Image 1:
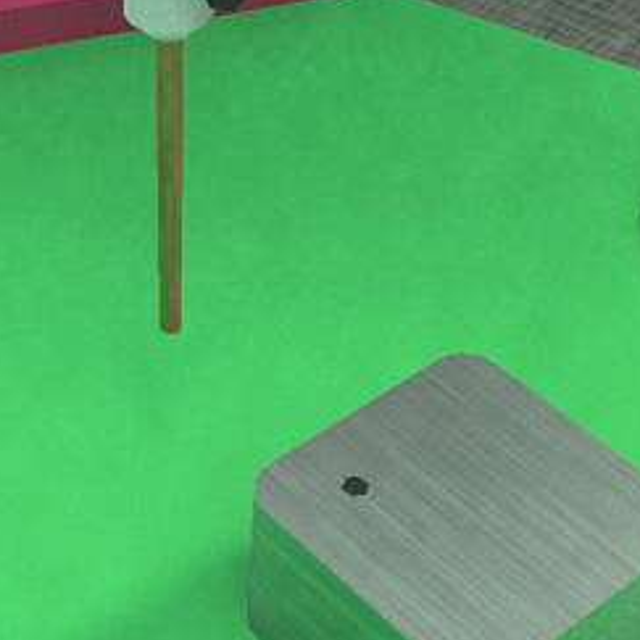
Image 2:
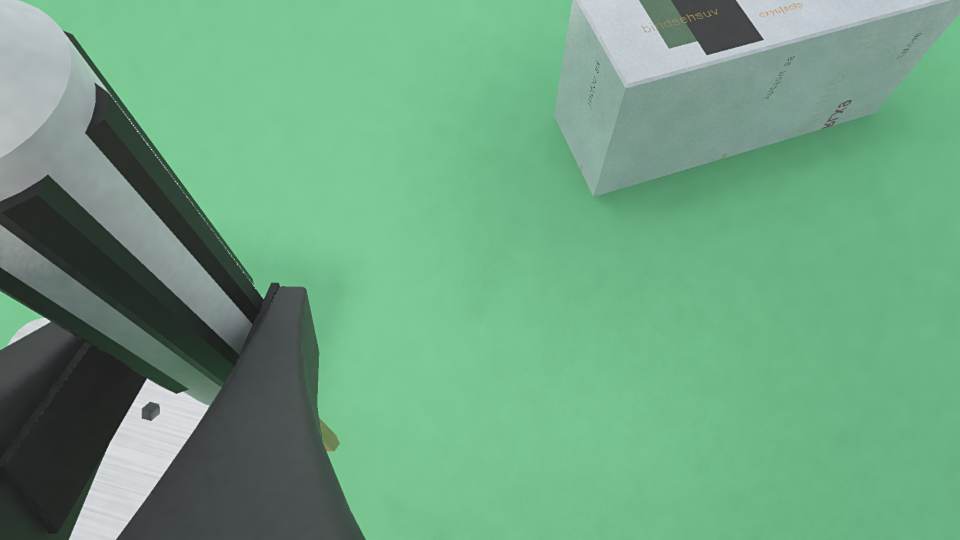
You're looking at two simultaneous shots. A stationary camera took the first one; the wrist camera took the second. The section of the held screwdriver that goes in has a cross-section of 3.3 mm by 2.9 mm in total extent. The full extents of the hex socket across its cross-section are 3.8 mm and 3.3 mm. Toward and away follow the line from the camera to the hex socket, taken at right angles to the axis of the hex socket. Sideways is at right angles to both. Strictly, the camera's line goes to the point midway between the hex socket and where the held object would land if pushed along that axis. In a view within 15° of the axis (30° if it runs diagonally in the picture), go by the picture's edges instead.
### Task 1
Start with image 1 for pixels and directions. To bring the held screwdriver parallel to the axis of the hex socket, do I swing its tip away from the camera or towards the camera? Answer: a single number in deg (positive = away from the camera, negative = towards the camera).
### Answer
1
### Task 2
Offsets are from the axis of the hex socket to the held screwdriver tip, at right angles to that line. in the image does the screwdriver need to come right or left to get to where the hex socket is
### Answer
right
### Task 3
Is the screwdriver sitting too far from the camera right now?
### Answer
Yes
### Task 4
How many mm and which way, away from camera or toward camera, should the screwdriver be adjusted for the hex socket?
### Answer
24 mm toward the camera.
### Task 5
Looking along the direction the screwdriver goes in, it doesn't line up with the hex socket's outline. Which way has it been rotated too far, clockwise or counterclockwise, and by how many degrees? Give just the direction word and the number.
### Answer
counterclockwise 13
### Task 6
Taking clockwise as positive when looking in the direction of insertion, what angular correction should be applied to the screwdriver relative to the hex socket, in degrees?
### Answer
13°
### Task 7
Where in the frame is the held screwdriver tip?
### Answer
(170, 328)
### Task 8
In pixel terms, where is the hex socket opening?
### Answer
(355, 486)
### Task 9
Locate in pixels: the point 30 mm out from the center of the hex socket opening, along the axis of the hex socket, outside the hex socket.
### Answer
(374, 318)
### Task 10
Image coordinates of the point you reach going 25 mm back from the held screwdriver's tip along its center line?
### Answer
(169, 188)
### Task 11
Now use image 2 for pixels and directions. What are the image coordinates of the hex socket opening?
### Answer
(150, 411)
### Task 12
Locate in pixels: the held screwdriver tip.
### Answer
(330, 443)
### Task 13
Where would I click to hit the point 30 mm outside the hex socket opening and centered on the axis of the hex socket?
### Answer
(53, 363)
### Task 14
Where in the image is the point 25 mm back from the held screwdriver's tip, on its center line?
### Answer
(297, 412)
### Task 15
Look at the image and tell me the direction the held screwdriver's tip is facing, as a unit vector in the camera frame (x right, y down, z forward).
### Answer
[-0.04, 0.43, 0.90]
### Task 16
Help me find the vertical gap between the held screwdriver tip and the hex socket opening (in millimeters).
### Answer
4
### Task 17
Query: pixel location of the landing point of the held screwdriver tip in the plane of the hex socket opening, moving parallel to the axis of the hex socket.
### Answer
(335, 447)
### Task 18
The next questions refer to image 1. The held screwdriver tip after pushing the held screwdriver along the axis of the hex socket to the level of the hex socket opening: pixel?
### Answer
(170, 347)
